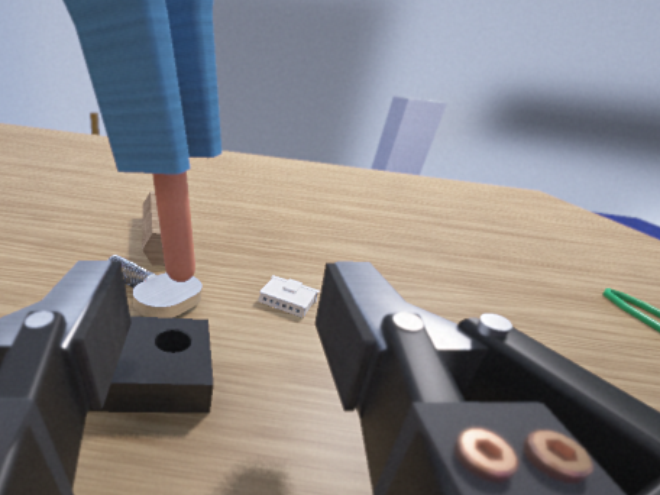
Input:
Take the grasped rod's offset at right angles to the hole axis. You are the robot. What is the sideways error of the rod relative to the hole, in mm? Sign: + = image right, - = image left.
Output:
+1.9 mm
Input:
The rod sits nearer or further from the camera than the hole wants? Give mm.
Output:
Further, 2.1 mm.
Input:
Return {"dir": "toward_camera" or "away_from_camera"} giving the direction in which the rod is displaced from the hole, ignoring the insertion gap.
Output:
{"dir": "away_from_camera"}
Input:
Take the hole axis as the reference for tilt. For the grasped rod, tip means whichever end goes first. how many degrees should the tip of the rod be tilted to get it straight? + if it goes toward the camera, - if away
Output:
-4°
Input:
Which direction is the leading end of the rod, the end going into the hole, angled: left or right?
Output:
right
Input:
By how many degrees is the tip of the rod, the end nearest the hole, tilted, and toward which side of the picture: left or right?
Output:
9° to the right
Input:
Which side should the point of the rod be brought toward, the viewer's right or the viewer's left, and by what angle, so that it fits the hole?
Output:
The viewer's left, 9°
